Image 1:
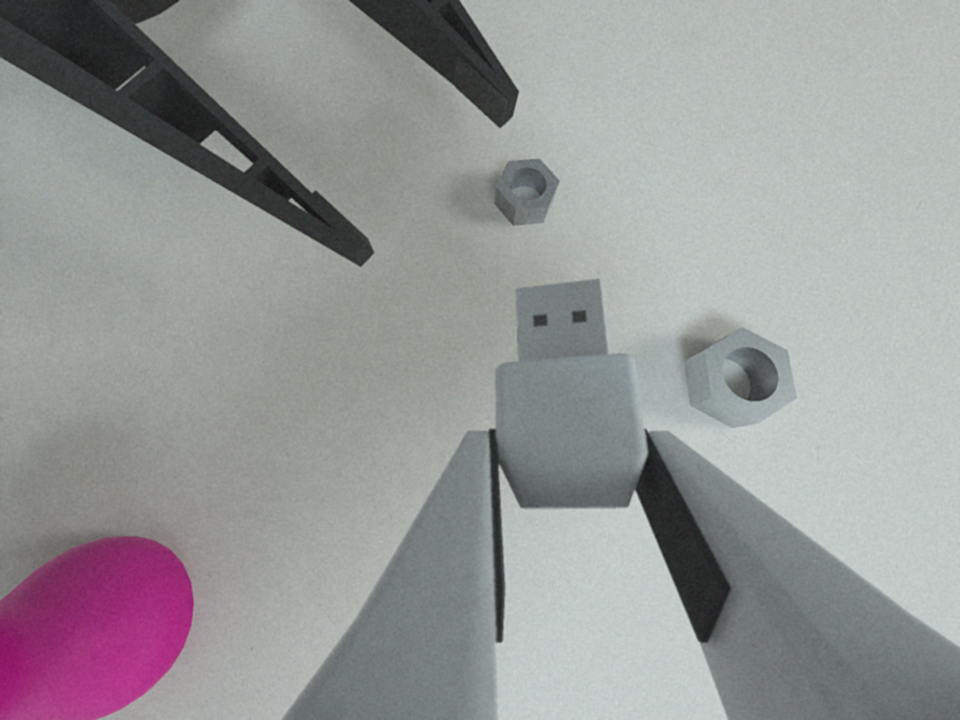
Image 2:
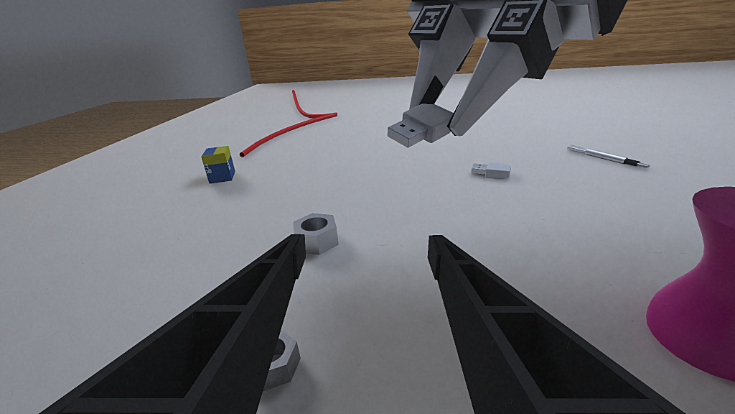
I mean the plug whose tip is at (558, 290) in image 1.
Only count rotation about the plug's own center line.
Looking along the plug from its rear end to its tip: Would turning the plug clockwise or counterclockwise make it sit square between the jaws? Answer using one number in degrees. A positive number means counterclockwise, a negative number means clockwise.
-13

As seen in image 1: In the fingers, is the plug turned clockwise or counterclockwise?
Counterclockwise
